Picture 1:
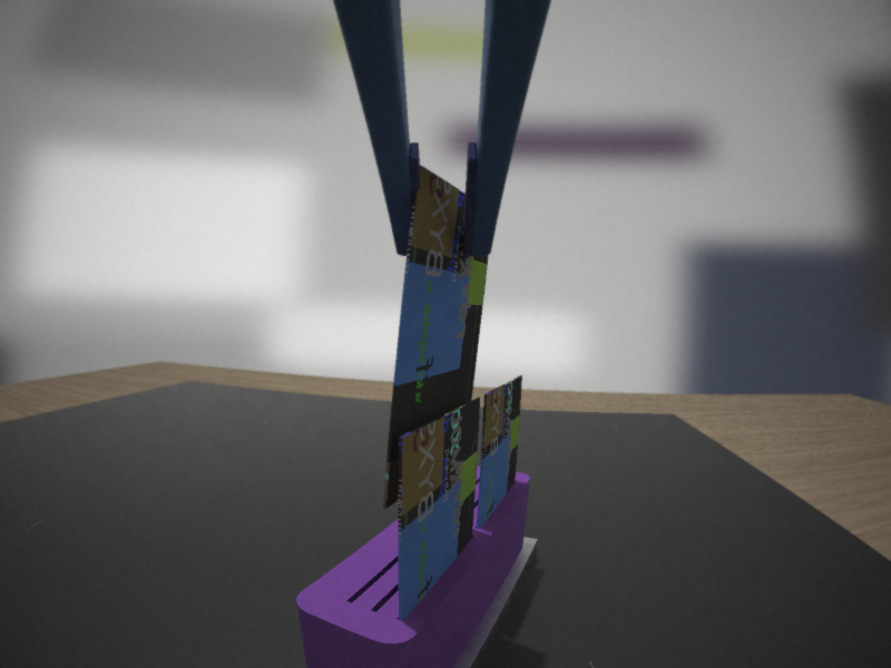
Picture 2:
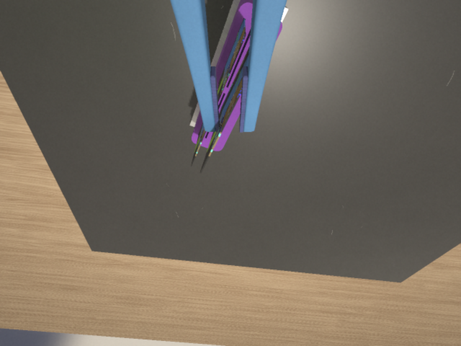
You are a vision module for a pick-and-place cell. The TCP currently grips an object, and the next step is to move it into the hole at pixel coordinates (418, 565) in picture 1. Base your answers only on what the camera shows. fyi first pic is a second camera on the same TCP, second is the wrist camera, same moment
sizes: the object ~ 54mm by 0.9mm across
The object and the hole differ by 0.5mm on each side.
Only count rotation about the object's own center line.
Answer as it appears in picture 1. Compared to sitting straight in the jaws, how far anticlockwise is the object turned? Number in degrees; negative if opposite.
-24
